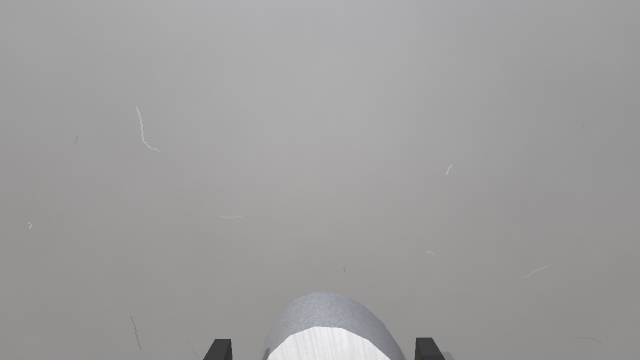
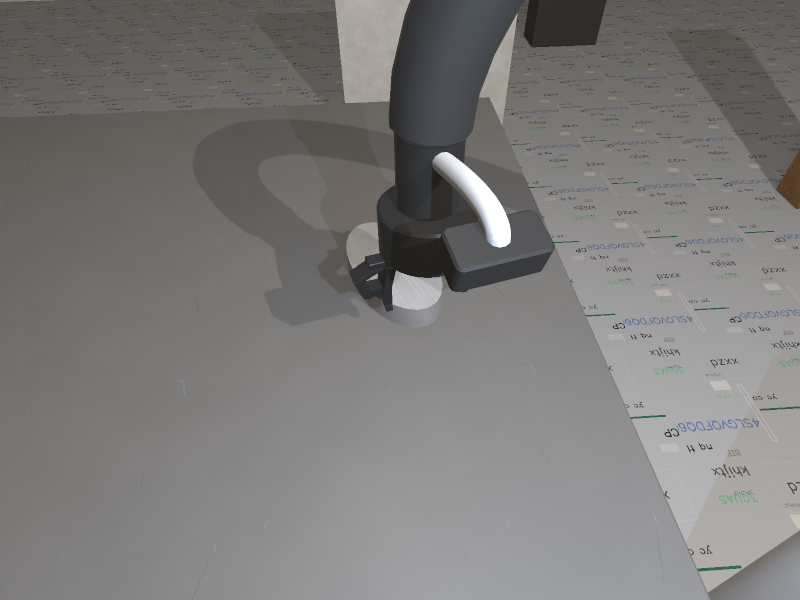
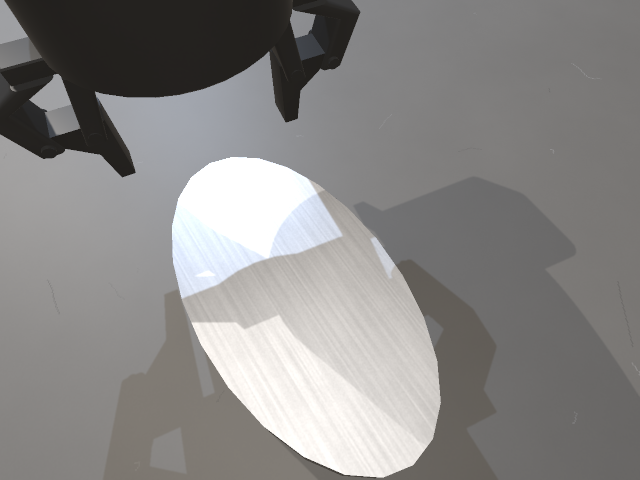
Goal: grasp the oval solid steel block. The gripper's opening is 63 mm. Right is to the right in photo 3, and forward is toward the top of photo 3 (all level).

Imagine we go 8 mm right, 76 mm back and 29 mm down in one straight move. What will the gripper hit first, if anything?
The oval solid steel block
